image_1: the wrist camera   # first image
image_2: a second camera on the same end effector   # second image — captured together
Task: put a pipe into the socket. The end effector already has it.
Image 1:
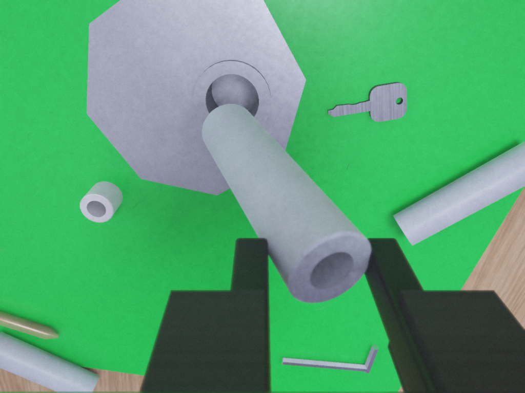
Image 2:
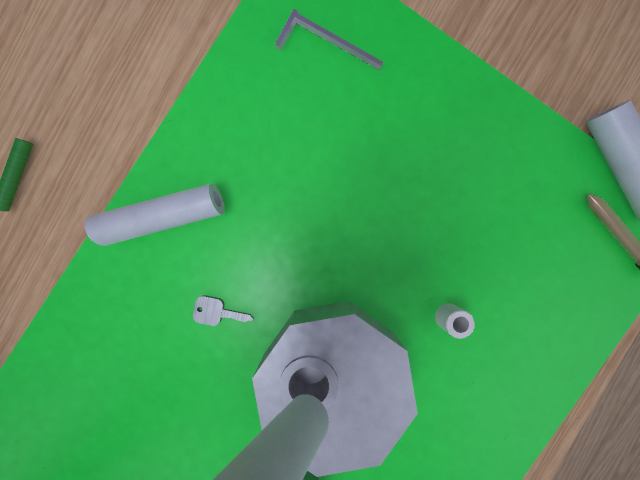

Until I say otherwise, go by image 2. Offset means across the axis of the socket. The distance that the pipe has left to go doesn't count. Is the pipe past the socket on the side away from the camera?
No
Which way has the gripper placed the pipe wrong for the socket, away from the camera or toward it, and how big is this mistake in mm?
Toward the camera, 3.8 mm.
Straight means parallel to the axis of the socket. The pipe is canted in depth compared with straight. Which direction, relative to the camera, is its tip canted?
Away from the camera
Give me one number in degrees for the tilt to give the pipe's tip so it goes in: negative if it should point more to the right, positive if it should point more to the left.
+18°
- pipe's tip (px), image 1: (228, 130)
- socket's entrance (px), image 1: (232, 101)
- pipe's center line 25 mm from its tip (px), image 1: (248, 157)
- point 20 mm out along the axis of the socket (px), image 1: (229, 113)
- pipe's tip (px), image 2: (307, 419)
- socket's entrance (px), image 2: (308, 386)
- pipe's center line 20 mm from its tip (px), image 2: (290, 441)
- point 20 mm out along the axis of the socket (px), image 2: (307, 409)
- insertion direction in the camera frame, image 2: [-0.01, -0.03, 1.00]
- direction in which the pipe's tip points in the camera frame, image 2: [0.28, 0.20, 0.94]
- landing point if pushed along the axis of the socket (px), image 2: (309, 380)
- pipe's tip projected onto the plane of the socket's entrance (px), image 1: (234, 109)
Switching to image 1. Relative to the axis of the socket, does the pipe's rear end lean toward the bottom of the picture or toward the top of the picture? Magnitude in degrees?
down, 6 degrees
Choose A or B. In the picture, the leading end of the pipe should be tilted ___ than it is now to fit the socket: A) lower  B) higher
A
